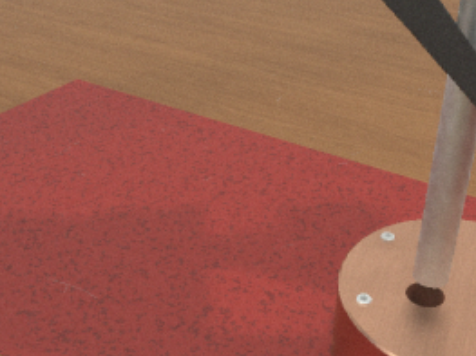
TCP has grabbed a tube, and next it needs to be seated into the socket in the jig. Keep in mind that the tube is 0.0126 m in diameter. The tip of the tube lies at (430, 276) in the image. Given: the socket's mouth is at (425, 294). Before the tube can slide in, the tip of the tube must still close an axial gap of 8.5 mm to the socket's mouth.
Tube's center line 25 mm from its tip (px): (441, 218)
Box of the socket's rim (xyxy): [405, 282, 445, 307]
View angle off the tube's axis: 53.5 deg
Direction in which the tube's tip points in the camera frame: [-0.01, 0.86, 0.52]
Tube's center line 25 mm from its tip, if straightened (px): (441, 218)
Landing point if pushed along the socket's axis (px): (427, 295)
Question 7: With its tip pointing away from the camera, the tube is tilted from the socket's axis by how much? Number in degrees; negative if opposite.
-0.1
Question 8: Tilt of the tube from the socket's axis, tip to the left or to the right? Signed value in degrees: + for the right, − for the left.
-0.2
